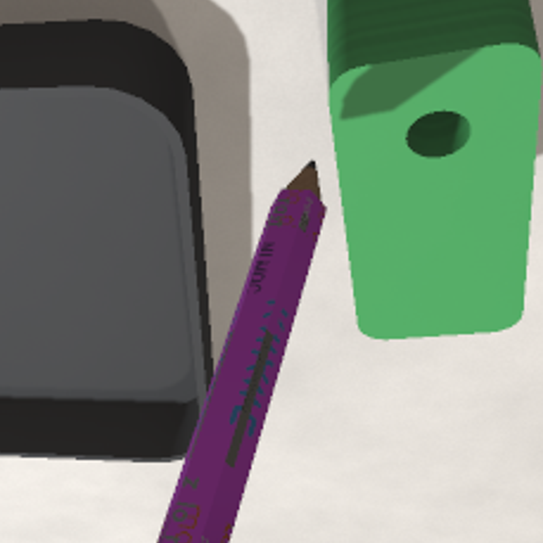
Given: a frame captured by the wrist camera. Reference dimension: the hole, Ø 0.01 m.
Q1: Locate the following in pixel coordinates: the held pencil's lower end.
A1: x=312, y=162
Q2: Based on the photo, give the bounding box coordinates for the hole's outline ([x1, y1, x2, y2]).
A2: [406, 110, 470, 157]
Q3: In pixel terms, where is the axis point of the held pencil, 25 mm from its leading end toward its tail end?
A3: x=277, y=272
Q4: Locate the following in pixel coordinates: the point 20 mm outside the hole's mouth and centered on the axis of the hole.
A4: x=447, y=225
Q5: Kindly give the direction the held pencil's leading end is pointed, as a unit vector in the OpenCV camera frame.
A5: [0.34, -0.77, 0.54]
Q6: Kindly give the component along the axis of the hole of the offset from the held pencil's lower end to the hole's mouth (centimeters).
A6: 0.7
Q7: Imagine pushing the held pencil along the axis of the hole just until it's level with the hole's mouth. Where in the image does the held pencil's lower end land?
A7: x=312, y=131
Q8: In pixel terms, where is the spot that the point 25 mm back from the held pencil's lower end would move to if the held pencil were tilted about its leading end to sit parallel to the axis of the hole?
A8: x=312, y=281
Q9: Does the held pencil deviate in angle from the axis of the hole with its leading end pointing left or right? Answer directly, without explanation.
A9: right
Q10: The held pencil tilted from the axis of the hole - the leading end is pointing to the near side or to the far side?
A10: far side
